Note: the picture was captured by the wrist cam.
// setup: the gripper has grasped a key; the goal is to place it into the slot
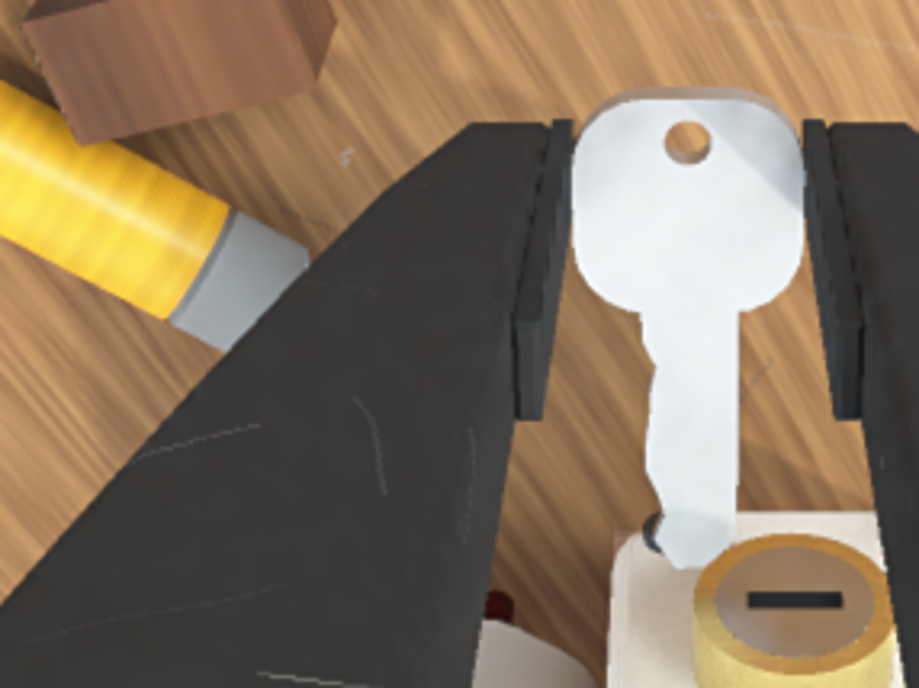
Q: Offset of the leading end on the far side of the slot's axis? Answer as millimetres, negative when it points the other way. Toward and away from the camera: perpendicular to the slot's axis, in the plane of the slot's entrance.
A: 2.1
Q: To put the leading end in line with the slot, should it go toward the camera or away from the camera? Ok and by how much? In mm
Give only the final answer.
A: Toward, 2.1 mm
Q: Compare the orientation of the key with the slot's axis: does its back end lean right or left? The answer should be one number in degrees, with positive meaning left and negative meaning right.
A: 0
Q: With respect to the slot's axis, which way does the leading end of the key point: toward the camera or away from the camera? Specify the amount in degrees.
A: Toward, 10°
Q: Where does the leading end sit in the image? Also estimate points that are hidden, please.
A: (689, 561)
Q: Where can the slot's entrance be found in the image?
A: (795, 600)
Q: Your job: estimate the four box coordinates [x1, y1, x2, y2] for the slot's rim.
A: [746, 591, 844, 610]
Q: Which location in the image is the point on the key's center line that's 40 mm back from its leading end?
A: (687, 146)
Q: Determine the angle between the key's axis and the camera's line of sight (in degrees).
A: 58°
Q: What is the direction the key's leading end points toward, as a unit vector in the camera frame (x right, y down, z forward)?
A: [0.00, 0.93, 0.37]
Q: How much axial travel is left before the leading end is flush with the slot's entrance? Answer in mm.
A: 2.5 mm
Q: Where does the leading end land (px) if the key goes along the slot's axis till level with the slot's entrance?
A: (689, 582)
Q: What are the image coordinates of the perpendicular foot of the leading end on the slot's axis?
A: (795, 580)
